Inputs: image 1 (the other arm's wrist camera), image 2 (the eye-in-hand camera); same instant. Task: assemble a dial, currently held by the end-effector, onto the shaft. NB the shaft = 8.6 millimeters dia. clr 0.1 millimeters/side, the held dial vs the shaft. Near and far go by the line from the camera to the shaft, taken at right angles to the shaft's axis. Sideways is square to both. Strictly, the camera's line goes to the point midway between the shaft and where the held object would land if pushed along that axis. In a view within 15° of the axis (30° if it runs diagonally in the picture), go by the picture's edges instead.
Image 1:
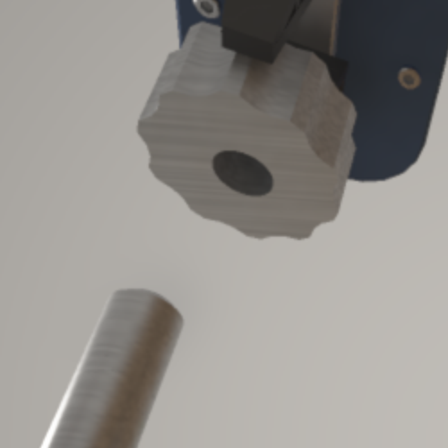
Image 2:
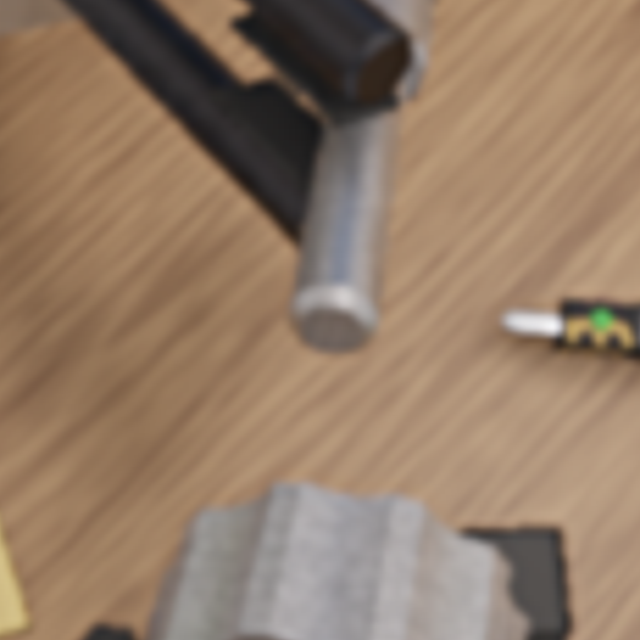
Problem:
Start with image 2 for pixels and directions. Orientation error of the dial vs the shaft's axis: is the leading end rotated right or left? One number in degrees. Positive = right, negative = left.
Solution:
3
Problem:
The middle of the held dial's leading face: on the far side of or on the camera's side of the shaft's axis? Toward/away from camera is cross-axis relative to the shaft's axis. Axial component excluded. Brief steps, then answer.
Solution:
Image 2: leading end at [343, 607], shaft at [331, 330]
Image 1: leading end at [243, 174], shaft at [150, 304]
Let g be the gap along the axis, d the offset away from image 2's camera, and s the offset to the right in image 2
s ≈ 4.0 mm
In image 2 it looks 21.9 mm out along the axis: 0.66 g + 0.75 d - 0.02 s = 21.9
In image 1 it looks 4.7 mm across the axis (right is positive): 0.9 d + 0.44 s = 4.7
Solving: g = 29.6 mm, d = 3.3 mm
=> far side
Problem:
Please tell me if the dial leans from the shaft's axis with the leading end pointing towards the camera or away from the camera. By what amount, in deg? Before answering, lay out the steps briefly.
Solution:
If it were straight, the dial would be seen about 51° from end-on
It's seen about 52° from end-on
Its tail end leans 52 - 51 = 1° away from the camera, so its leading end points towards the camera
=> towards, 1°
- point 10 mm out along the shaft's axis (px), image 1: [174, 245]
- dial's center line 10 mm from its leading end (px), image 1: [259, 127]
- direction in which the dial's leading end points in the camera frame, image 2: [0.07, -0.46, 0.88]
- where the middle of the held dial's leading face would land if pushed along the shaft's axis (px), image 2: [371, 362]
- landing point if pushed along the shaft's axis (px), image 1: [185, 328]
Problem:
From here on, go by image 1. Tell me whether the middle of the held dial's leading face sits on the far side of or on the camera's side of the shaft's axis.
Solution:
far side
